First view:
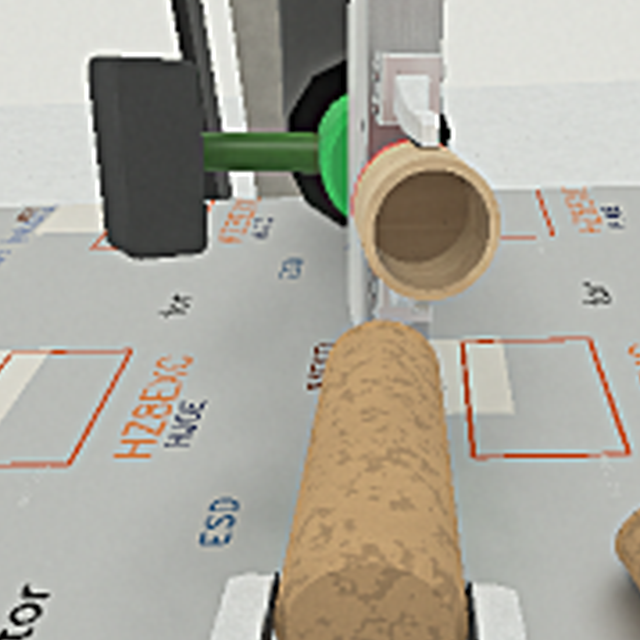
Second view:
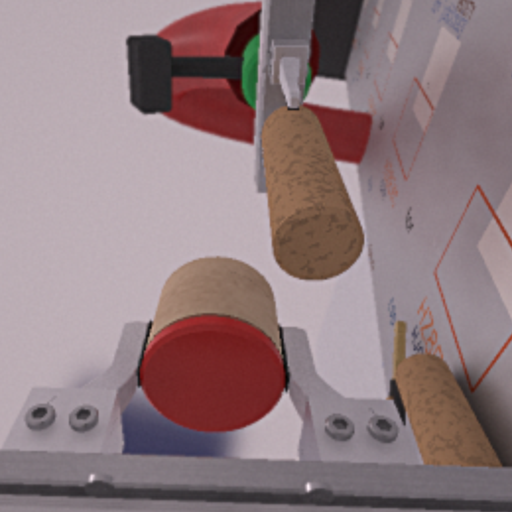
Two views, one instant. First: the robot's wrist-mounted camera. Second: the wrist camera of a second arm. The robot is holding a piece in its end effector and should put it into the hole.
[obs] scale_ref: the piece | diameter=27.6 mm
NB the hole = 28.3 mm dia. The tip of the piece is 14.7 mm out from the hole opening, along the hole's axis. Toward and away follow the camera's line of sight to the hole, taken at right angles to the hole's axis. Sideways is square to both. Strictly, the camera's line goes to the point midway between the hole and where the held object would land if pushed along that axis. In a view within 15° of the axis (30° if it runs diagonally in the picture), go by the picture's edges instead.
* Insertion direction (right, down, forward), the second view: [-0.04, 0.51, -0.86]
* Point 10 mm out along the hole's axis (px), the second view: [218, 289]
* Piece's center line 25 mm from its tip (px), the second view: [308, 207]
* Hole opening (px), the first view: [432, 232]
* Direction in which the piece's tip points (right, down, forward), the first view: [0.02, -0.51, 0.86]
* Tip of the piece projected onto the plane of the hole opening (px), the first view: [376, 350]
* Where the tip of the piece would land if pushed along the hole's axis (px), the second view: [327, 273]
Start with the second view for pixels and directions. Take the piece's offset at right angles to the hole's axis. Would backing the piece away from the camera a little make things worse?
No
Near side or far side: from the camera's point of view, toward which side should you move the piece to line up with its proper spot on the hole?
Far side
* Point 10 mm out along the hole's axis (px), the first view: [439, 242]
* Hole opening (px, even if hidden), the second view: [217, 307]
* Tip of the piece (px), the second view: [318, 249]
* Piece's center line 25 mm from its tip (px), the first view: [380, 417]
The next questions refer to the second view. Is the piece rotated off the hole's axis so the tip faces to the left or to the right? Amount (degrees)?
Left, 1 deg
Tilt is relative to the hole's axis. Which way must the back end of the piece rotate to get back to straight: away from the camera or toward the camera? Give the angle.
Away from the camera, 7°
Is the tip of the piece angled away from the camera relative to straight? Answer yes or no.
yes
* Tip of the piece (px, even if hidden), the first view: [382, 373]
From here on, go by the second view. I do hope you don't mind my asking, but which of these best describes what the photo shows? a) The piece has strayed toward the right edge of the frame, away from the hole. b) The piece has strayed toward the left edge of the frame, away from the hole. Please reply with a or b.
a
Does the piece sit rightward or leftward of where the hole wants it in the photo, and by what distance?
Rightward, 31 mm
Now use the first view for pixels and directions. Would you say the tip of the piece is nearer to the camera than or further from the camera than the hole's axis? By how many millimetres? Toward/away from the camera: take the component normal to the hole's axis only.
Further, 21 mm
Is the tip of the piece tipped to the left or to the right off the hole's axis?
Right
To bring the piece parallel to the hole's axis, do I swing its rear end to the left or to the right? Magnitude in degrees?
Right, 7 deg
